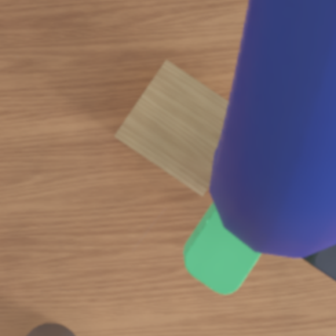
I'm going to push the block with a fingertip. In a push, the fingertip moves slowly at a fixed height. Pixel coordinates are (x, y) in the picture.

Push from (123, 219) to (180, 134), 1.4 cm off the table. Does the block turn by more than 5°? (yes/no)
no

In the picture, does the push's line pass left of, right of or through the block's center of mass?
Through it

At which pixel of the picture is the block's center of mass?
(184, 128)

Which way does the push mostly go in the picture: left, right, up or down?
up
